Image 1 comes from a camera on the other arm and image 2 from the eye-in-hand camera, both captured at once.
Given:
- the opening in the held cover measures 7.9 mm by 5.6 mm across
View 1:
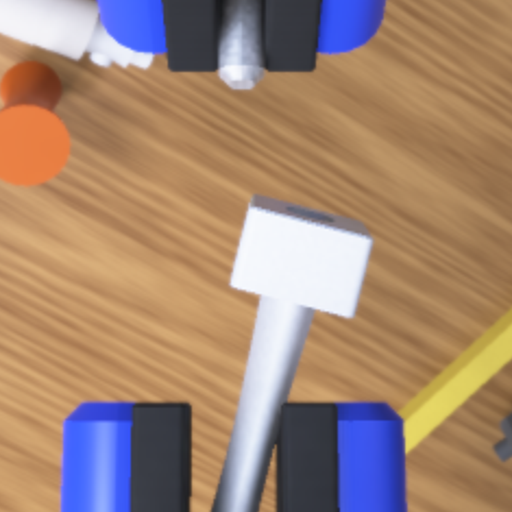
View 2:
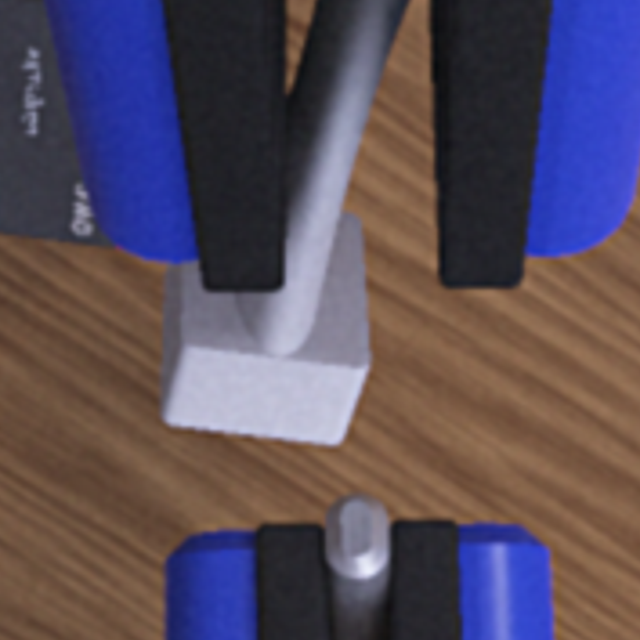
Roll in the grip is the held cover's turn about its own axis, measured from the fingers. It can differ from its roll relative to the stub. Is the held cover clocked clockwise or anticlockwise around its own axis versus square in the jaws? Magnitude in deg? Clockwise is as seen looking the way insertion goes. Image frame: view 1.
anticlockwise, 2°
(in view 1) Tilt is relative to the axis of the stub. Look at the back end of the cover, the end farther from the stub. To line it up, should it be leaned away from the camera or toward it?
Toward it
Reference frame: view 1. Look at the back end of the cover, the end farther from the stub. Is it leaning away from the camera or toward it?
Away
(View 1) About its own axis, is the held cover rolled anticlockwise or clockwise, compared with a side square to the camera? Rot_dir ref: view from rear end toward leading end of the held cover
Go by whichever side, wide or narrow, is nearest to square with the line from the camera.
clockwise
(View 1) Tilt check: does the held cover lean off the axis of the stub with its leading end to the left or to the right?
right
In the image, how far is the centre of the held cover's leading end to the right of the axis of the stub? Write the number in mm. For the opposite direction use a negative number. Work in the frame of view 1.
7.5
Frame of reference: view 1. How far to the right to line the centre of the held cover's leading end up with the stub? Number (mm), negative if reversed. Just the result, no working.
-7.5
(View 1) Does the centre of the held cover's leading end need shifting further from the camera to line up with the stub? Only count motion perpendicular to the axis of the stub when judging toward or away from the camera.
no
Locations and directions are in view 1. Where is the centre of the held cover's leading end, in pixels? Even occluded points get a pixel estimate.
(310, 214)
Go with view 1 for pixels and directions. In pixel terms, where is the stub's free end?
(241, 84)
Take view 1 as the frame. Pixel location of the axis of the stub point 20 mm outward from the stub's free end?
(241, 270)
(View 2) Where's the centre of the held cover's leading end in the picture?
(250, 356)
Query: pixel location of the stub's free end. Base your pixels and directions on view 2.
(356, 528)
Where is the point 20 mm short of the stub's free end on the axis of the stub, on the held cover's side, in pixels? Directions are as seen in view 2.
(354, 413)
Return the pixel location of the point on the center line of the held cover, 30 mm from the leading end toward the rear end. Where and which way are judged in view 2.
(342, 58)
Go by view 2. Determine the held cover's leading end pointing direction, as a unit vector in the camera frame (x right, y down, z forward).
[-0.24, 0.70, 0.67]
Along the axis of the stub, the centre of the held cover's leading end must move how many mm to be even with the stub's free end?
12.9 mm
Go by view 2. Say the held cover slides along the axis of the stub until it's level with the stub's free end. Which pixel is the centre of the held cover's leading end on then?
(259, 432)
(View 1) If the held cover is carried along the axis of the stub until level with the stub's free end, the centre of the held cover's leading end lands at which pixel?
(308, 101)
